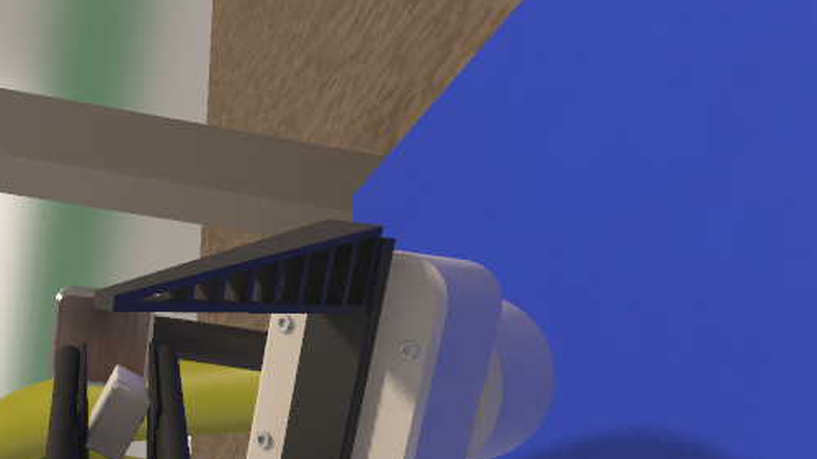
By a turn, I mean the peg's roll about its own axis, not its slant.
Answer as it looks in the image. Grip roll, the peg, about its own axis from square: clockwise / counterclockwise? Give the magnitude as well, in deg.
Clockwise, 28°

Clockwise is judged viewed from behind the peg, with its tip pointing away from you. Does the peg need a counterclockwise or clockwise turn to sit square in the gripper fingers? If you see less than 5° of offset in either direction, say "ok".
Counterclockwise
